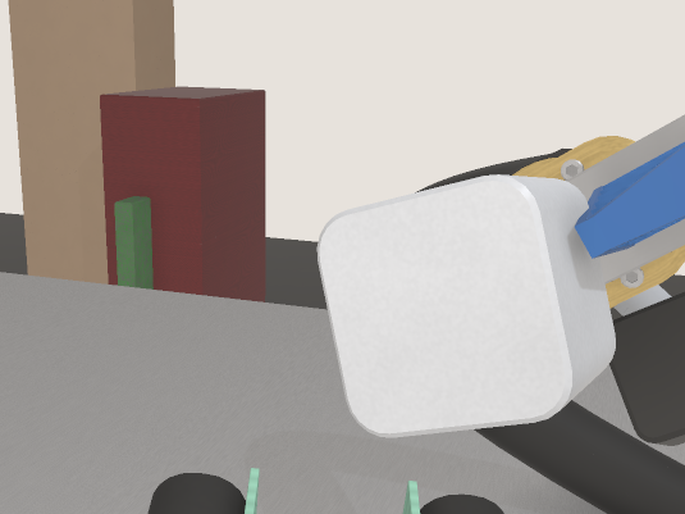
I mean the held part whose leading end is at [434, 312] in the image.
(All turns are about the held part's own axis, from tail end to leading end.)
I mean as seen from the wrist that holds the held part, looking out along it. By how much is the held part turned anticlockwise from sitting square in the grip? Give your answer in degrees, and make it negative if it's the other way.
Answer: 17

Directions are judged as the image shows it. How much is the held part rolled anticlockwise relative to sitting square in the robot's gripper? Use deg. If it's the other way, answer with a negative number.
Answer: -17

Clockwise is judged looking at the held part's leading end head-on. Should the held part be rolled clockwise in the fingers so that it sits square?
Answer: no

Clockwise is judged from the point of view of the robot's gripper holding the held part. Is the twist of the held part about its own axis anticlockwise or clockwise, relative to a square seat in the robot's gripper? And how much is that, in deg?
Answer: anticlockwise, 17 degrees
